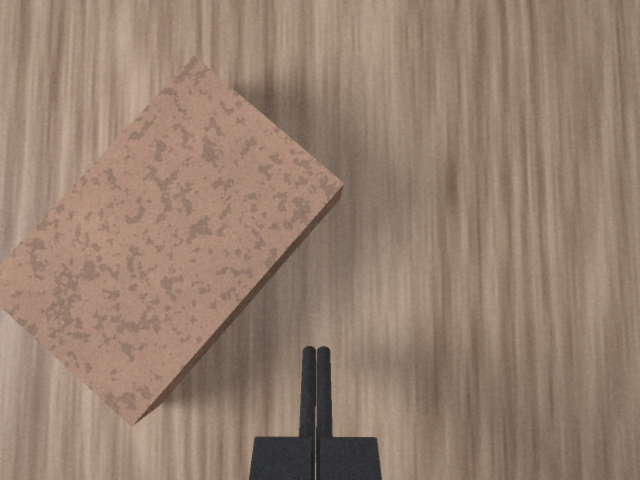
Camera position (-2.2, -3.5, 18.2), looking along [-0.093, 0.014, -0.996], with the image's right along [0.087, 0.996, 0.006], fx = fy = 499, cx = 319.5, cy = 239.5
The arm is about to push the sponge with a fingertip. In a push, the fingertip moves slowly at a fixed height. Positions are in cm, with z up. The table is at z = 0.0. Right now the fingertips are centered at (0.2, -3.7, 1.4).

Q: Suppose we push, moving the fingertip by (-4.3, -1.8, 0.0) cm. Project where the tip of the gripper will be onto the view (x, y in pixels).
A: (253, 234)

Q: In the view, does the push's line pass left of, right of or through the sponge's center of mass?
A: Right of it

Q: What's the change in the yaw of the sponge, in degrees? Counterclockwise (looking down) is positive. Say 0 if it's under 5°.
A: 16
